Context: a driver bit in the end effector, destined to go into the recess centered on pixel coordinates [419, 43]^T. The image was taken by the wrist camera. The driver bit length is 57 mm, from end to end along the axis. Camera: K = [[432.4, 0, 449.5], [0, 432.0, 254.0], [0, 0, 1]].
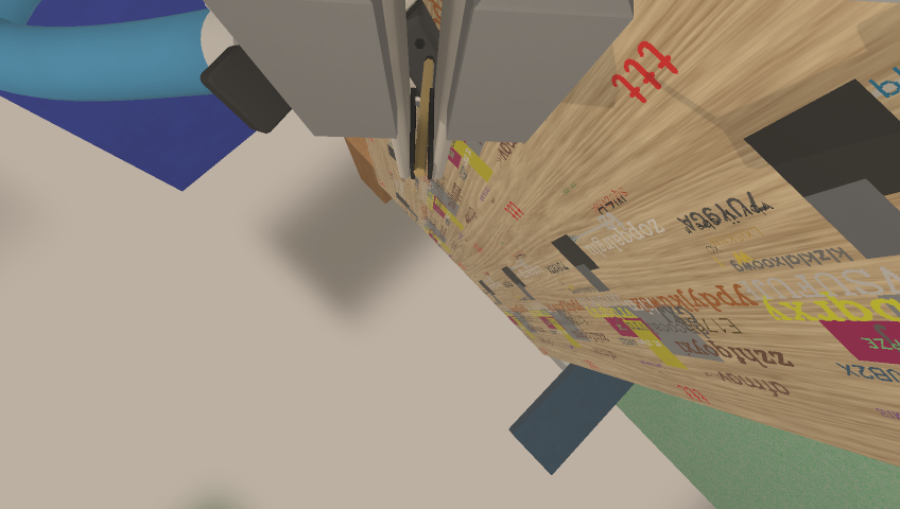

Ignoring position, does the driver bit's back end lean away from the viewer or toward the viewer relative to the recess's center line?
Away
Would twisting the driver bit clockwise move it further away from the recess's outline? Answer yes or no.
Yes
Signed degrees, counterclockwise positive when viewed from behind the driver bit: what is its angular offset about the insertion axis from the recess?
-16
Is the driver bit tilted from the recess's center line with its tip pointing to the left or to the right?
Right
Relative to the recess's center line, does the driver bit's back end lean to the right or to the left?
Left
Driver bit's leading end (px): [429, 63]
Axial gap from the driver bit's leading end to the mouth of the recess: 16.7 mm
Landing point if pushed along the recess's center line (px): [429, 40]
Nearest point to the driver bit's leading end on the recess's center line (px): [419, 65]
